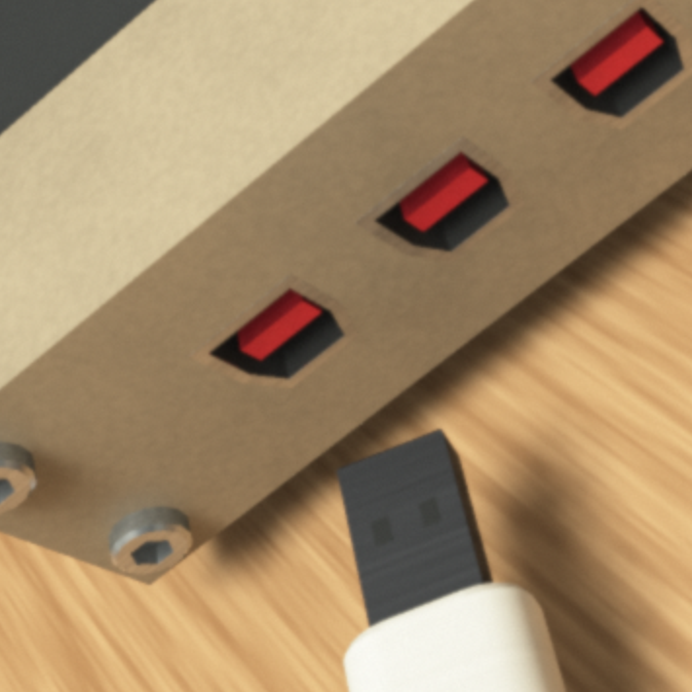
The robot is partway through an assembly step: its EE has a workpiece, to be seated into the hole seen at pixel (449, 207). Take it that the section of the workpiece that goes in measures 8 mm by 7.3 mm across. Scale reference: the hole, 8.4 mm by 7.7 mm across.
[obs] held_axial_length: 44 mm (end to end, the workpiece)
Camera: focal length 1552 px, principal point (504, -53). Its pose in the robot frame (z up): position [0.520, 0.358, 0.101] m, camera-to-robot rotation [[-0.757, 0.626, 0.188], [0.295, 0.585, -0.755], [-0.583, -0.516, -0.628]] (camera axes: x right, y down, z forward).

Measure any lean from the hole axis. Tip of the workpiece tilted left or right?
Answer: Right
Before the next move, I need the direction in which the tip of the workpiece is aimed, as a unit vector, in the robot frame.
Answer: [-0.09, -0.99, 0.06]
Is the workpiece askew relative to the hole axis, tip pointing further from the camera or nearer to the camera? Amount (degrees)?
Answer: 6° nearer
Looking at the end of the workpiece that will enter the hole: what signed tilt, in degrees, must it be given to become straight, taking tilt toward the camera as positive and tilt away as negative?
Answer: -6°
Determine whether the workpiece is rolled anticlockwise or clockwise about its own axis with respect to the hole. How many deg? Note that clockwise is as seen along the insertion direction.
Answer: 21° clockwise
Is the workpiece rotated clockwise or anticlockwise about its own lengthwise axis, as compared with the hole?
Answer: clockwise
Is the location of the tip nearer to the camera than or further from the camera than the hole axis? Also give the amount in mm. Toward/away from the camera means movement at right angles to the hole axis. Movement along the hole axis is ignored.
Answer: 11.6 mm further
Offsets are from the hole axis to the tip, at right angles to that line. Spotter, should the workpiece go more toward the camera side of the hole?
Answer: Yes
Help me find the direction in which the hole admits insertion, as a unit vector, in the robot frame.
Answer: [0.00, -1.00, 0.00]
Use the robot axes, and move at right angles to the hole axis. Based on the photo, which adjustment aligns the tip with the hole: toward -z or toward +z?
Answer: +z
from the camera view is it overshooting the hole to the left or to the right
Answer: to the left
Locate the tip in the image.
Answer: (403, 467)
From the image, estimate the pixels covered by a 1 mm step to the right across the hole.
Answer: 13.6
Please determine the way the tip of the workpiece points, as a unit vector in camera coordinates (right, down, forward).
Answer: [-0.26, -0.67, 0.69]
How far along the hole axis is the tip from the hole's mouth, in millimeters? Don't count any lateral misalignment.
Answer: 11.7 mm
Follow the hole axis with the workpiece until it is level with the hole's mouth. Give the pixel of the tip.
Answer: (366, 341)
